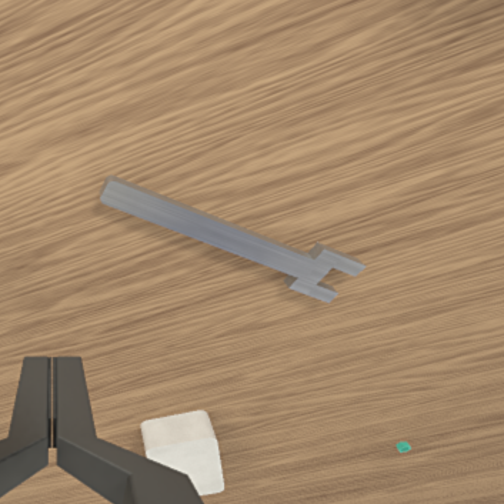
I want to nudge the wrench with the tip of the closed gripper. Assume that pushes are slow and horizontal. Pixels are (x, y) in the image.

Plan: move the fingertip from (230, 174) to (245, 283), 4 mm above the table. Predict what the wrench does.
It slides, and turns counterclockwise by about 20° (seen from above).
